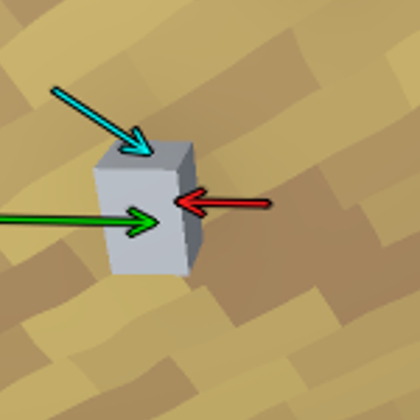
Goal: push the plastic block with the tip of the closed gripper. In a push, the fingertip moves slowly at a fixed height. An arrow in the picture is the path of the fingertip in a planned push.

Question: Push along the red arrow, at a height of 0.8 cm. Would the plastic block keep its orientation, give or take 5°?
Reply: Yes
